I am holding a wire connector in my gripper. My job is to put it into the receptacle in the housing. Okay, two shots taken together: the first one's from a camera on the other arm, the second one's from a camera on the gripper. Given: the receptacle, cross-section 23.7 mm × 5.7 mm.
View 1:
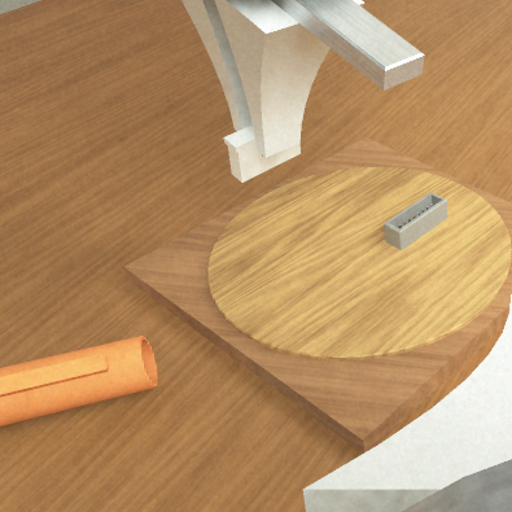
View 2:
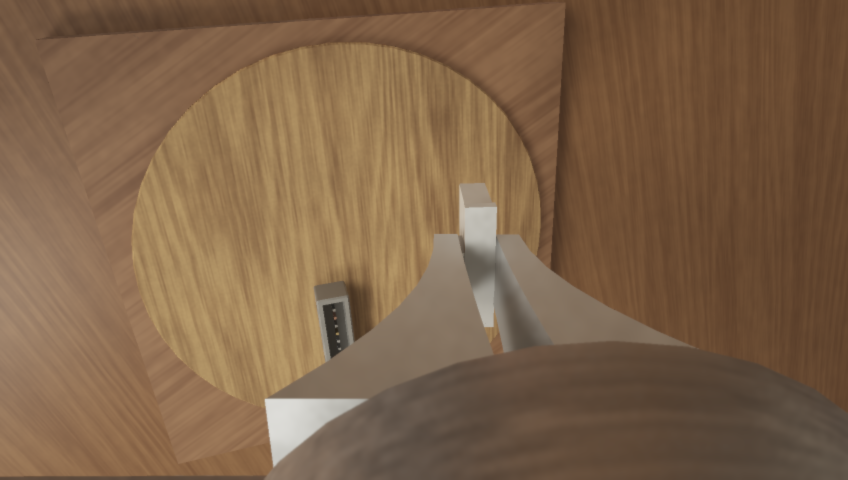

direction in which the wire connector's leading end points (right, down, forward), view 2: [-0.02, -0.42, 0.91]
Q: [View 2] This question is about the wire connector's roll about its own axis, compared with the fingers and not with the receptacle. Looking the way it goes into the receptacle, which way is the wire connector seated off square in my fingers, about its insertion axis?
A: Counterclockwise
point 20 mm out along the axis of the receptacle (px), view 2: x=349, y=388
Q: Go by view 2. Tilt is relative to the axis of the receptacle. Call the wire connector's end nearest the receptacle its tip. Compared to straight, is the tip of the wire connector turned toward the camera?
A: No
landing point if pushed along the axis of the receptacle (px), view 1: x=283, y=229
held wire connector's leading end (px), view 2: x=471, y=235
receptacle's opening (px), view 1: x=415, y=211
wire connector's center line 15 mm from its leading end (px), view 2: x=479, y=269
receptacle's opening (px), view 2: x=338, y=340
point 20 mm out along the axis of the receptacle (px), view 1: x=412, y=164
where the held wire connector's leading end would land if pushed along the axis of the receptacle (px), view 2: x=434, y=192
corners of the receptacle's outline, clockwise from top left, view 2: x=322, y=305, x=344, y=301, x=353, y=373, x=333, y=378
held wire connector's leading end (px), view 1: x=267, y=164
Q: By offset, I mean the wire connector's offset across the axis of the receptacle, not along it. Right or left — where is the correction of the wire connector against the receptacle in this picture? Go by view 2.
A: Left
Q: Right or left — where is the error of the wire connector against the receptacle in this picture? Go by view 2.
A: Right
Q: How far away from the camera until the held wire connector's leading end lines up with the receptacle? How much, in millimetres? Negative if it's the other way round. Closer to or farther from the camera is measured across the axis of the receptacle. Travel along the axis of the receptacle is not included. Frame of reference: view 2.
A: 28.2
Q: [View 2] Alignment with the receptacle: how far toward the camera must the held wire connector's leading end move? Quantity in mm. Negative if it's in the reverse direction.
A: -28.2
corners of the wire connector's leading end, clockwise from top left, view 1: x=231, y=174, x=290, y=146, x=300, y=154, x=242, y=183
